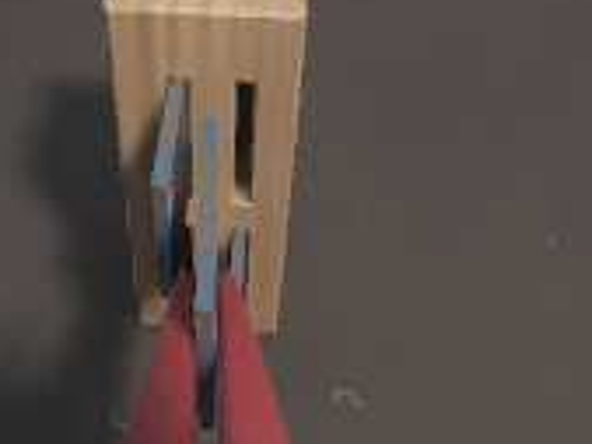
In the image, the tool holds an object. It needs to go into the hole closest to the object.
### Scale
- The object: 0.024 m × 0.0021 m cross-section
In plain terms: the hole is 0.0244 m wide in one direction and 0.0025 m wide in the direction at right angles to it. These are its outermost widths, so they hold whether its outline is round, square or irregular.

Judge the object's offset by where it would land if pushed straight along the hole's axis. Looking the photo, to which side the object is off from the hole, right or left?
Left
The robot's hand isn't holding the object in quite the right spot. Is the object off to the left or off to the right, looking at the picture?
It's off to the left.
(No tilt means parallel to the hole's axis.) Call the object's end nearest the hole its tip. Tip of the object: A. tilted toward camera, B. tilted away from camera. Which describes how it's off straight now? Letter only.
B
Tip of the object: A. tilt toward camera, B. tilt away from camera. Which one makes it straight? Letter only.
A
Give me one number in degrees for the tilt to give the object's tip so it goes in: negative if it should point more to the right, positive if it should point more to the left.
-3°
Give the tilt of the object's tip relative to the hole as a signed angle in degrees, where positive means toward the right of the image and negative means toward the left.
-3°
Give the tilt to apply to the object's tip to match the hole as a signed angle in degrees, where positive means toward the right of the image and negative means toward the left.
+3°
